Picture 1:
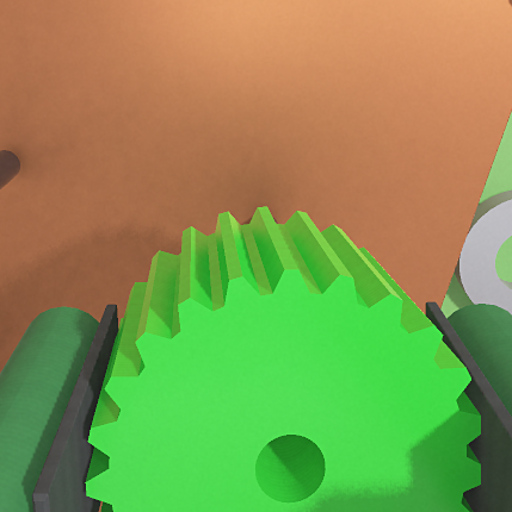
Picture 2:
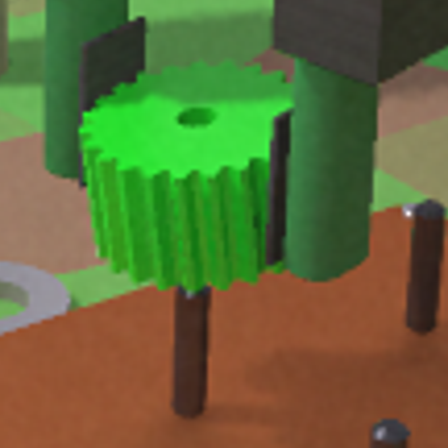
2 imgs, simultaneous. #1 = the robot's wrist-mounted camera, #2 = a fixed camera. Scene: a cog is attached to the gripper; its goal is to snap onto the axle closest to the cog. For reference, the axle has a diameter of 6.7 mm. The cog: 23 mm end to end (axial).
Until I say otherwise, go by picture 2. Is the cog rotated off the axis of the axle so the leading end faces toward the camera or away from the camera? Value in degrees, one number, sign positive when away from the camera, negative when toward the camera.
3
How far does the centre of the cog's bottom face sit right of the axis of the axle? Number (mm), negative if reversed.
3
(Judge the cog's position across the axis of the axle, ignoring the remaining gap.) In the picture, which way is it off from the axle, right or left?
right
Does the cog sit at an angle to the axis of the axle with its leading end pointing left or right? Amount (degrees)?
8 degrees right
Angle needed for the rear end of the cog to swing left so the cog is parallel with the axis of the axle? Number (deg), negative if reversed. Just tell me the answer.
-8
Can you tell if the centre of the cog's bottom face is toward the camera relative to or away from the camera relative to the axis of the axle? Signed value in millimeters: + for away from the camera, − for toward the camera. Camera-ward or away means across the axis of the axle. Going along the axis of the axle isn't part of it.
-1
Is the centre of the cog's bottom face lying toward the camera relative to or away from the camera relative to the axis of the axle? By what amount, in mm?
1 mm toward
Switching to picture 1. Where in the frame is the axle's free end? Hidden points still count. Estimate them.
[273, 298]
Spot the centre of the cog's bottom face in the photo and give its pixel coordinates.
[262, 348]
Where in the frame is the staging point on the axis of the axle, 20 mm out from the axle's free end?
[285, 383]
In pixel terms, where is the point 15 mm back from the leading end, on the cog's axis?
[277, 415]
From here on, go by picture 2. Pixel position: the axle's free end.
[193, 282]
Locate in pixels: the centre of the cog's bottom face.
[209, 228]
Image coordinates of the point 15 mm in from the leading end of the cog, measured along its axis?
[201, 157]
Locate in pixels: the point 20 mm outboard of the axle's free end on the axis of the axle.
[197, 186]
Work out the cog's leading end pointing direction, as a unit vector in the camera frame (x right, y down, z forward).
[0.09, 0.89, 0.45]
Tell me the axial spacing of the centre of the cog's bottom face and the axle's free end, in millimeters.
12
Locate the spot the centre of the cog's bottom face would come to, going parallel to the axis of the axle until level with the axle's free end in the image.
[207, 285]
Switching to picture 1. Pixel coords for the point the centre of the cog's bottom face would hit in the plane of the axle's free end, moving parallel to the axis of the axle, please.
[258, 302]
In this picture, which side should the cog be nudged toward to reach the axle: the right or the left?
It should be nudged toward the right.
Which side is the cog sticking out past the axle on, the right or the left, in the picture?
left
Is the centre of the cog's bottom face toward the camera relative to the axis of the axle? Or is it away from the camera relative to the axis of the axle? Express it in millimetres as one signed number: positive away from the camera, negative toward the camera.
1
